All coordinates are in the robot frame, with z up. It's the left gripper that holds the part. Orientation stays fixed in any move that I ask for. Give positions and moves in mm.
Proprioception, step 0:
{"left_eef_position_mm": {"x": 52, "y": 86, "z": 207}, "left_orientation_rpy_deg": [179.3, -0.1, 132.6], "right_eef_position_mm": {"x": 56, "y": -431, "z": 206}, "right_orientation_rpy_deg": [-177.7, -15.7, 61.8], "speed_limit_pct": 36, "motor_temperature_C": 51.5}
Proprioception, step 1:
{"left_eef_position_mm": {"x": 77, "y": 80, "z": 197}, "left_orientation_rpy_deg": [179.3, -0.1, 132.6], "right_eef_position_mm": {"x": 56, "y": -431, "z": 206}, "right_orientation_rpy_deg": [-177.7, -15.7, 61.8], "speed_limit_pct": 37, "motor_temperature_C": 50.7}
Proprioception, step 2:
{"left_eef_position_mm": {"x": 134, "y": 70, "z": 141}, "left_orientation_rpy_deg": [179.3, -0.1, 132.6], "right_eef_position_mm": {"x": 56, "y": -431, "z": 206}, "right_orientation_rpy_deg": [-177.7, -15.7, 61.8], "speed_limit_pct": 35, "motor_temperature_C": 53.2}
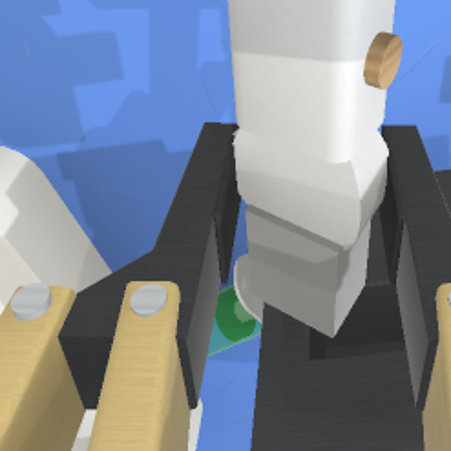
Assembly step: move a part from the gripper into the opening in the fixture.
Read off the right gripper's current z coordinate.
206 mm
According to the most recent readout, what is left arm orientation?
[179.3, -0.1, 132.6]
